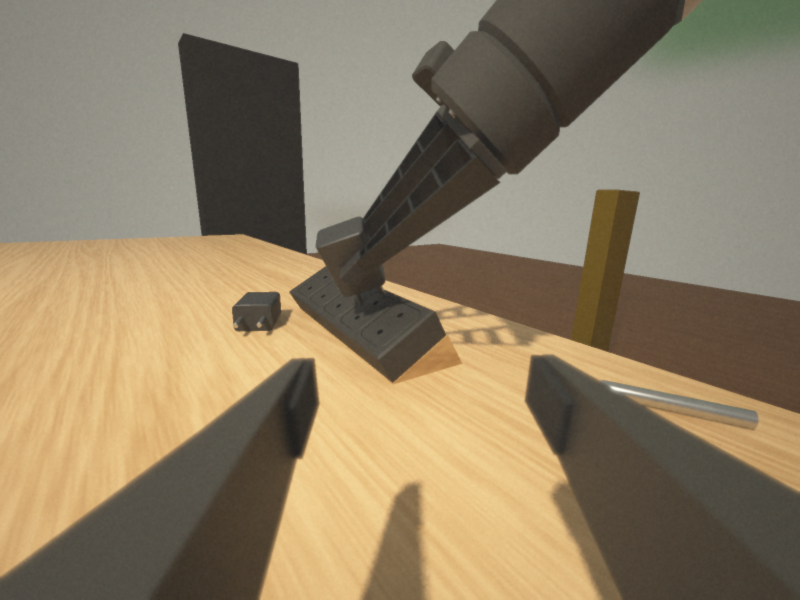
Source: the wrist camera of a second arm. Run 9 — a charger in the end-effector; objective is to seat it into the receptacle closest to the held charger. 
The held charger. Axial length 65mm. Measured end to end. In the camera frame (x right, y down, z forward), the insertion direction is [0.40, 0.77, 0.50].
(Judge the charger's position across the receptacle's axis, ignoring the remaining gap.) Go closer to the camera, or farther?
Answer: Closer.
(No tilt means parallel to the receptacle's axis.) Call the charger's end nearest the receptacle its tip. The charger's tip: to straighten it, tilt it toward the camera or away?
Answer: Toward, by 9°.
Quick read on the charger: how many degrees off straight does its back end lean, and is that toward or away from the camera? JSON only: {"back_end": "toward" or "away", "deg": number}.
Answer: {"back_end": "toward", "deg": 9}
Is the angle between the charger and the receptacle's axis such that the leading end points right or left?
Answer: left
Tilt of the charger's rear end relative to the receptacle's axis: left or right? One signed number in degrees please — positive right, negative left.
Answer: 2
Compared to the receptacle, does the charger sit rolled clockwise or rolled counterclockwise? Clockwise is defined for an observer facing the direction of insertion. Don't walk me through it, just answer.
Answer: clockwise
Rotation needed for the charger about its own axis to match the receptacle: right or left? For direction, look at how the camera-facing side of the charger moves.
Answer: right
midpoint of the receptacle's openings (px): (366, 310)
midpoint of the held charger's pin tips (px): (372, 300)
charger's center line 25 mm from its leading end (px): (360, 276)
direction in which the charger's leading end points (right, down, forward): [0.30, 0.72, 0.63]
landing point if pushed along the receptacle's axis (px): (373, 302)
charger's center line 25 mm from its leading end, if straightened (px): (358, 274)
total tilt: 9°
